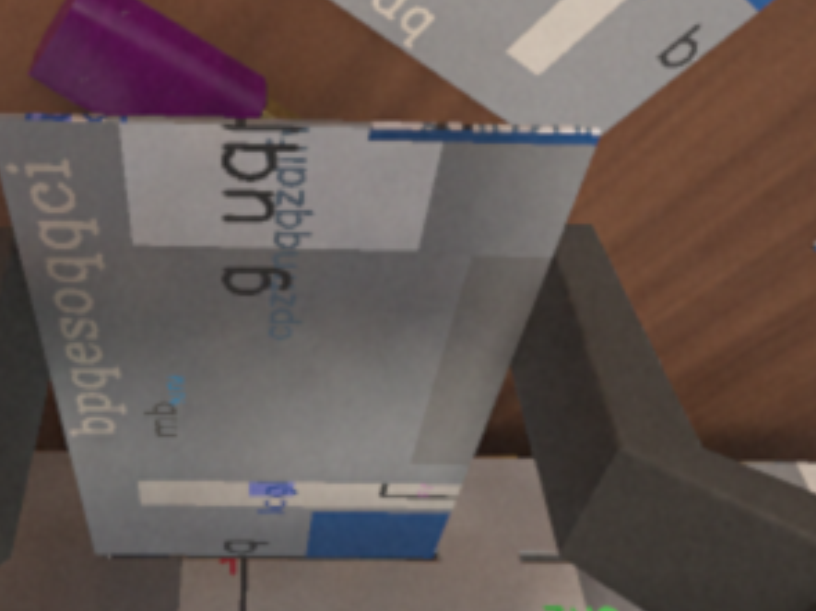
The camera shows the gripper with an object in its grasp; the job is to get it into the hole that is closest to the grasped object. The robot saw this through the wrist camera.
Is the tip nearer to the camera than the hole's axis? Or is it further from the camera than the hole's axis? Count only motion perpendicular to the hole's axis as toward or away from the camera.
Nearer

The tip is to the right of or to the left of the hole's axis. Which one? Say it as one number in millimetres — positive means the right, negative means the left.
-1.4

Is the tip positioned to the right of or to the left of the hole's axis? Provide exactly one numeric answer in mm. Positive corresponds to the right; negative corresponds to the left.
-1.4

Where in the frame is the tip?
[264, 553]

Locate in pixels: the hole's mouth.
[273, 553]

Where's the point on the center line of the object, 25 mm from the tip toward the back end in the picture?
[270, 474]

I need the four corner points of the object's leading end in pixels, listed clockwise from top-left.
[105, 549], [423, 552], [424, 558], [104, 554]

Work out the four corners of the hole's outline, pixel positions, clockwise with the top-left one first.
[114, 547], [431, 551], [432, 559], [113, 555]

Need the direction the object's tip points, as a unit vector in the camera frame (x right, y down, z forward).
[-0.03, 0.70, 0.71]

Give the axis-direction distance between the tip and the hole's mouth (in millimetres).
3.4

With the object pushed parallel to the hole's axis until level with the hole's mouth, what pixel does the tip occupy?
[264, 562]
